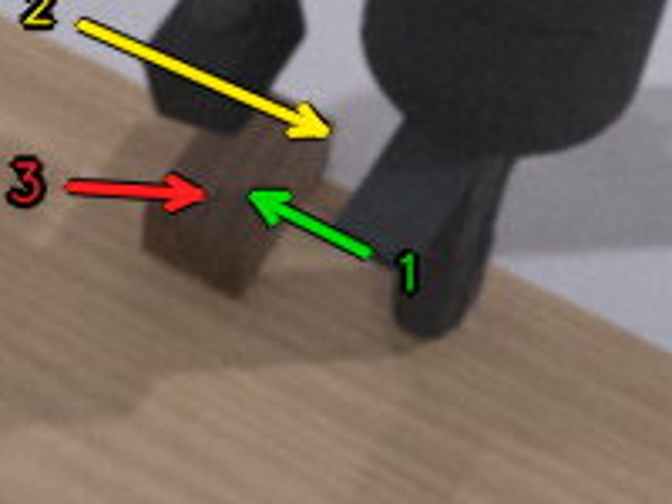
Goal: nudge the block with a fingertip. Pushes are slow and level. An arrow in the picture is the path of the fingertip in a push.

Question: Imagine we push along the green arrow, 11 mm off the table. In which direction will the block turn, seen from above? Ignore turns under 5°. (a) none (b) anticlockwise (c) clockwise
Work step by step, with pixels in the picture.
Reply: The push goes from (365, 252) to (255, 196).
In the picture, it goes mostly left.
The center of mass is at (238, 185).
The push's line passes through the center of mass.
Pushing left, through the center of mass, slides it with almost no turn.
Answer: a
